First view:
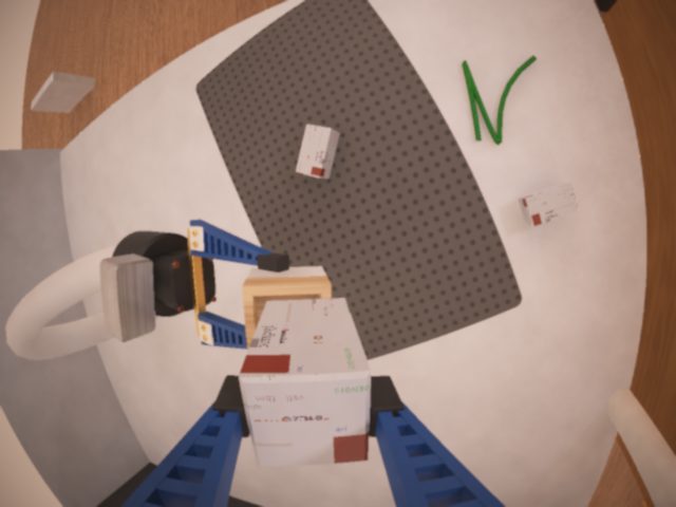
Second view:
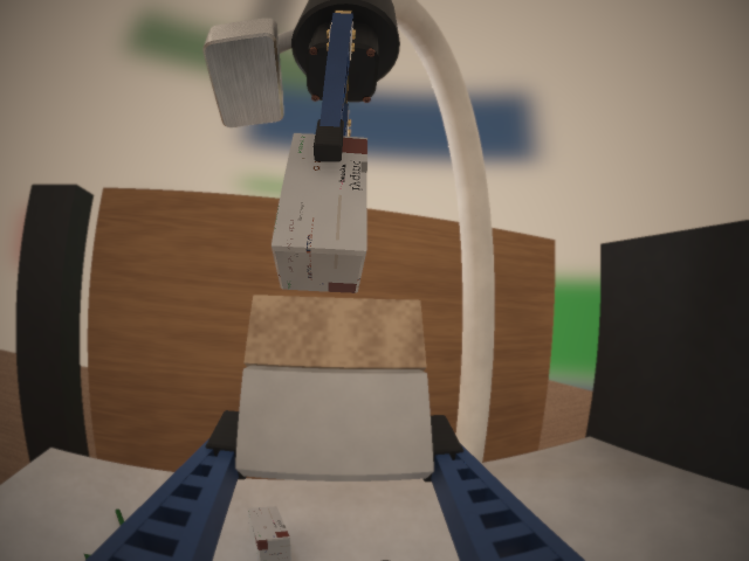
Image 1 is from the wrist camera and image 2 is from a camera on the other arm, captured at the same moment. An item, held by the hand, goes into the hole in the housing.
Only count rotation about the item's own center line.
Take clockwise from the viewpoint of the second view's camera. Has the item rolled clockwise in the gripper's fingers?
yes

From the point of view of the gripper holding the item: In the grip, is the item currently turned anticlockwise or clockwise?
anticlockwise

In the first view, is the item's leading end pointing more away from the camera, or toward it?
away

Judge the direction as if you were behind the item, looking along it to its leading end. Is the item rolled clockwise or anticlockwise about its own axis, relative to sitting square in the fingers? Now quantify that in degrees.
3.1° anticlockwise

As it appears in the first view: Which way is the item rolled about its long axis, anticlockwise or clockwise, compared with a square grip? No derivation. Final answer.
anticlockwise
